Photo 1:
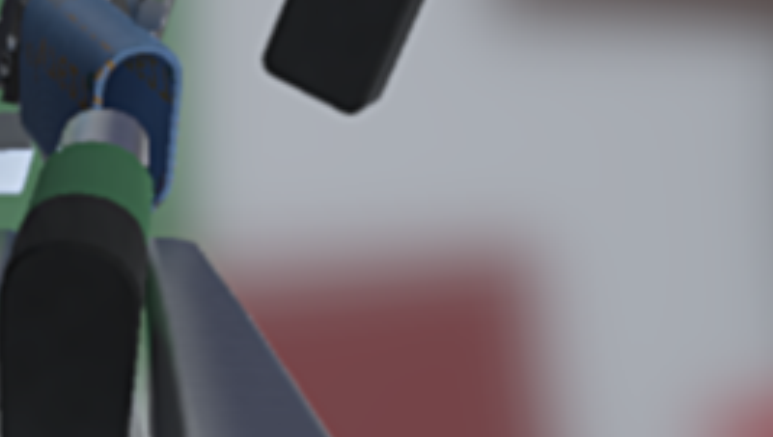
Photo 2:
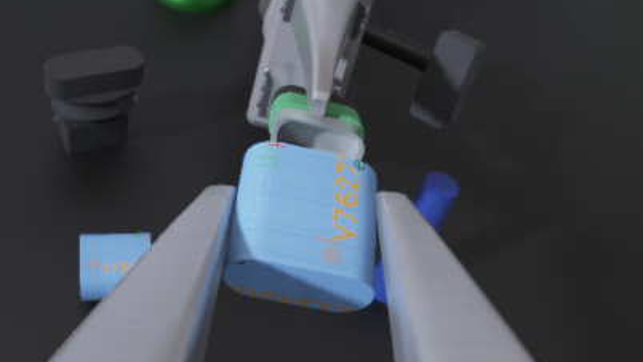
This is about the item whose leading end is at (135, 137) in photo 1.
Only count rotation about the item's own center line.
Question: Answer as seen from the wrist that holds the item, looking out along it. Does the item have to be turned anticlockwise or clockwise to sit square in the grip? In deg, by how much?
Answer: 13 degrees anticlockwise

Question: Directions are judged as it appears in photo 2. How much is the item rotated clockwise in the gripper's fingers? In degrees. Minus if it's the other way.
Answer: +13

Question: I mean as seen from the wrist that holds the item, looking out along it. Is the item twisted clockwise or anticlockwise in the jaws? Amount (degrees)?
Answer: 13 degrees clockwise
